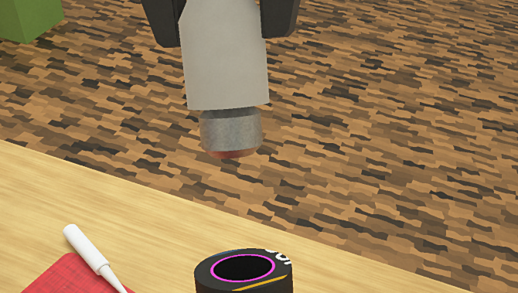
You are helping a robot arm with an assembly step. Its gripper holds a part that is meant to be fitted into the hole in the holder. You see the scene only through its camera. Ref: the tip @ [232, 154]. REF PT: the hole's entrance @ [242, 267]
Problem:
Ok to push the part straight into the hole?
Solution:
Yes. It's lined up and straight, so push it straight in.
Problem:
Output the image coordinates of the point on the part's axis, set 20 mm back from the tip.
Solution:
[226, 83]
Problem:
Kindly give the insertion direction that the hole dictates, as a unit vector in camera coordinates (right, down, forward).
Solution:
[0.08, 0.96, 0.25]
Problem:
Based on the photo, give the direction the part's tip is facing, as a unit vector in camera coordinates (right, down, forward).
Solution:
[0.08, 0.96, 0.25]
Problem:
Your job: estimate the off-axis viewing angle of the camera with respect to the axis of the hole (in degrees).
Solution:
65°
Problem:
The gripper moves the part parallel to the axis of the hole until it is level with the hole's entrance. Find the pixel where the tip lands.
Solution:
[242, 267]
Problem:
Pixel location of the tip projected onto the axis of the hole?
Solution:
[232, 154]
